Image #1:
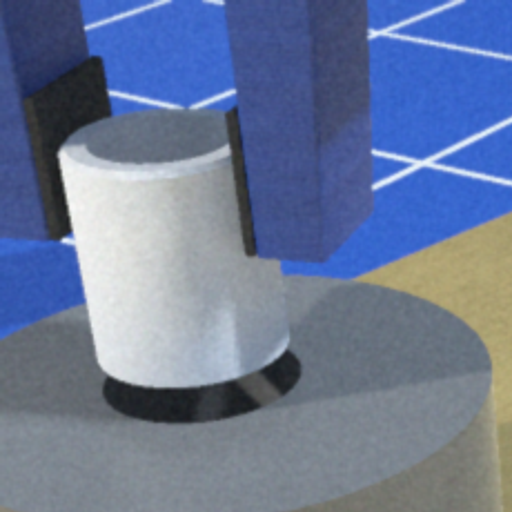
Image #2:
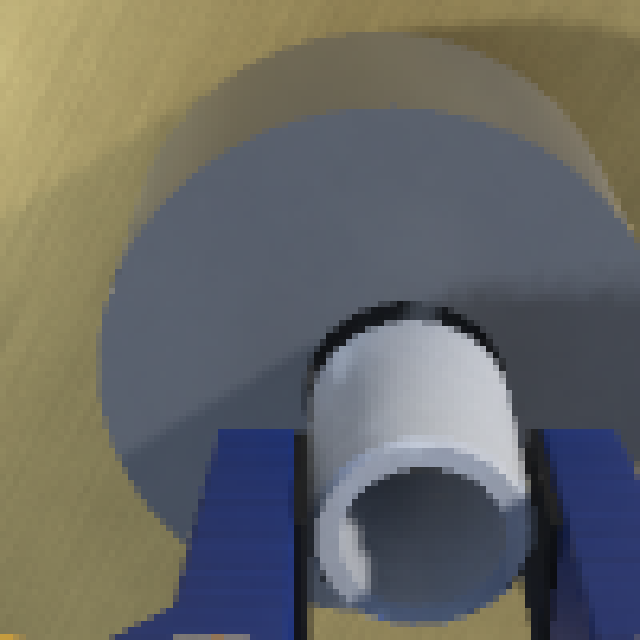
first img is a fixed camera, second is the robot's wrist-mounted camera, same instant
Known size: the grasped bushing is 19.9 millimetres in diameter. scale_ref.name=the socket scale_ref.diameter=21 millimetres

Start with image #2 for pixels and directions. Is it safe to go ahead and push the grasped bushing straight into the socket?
Yes. It's lined up and straight, so push it straight in.
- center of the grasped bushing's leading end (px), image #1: (194, 345)
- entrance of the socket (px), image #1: (203, 378)
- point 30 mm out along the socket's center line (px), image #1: (159, 108)
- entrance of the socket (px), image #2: (405, 393)
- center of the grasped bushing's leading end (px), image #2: (409, 410)
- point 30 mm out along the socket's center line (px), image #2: (422, 561)
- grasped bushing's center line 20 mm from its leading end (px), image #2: (421, 520)
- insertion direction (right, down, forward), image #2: [0.00, -0.48, 0.88]
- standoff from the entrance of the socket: 4.1 mm
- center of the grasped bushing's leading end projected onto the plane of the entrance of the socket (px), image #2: (407, 391)
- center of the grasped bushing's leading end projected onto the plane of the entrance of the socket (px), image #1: (199, 379)
